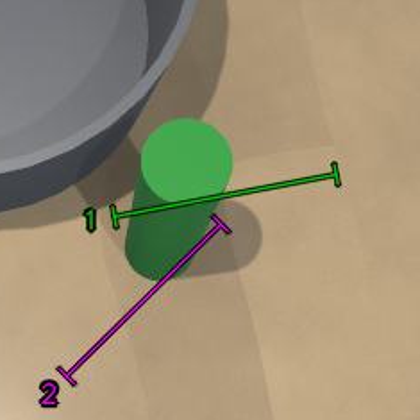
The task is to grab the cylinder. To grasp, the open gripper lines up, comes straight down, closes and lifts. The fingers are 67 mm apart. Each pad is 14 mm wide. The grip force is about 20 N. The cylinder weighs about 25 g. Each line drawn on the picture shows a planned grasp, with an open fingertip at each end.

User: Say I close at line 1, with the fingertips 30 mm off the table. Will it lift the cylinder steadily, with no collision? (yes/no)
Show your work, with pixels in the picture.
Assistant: Open fingertips: (114, 216) and (336, 174)
Way in: clear.
The fingers overlap it by 34 mm from their tips.
Width at the pads: 22 mm
Once gripped, the pads press on it head-on.
Weight: about 25 g
Center of mass: (171, 210), 2 mm horizontally from the middle of where it's gripped
The pads can hold that.
Answer: yes
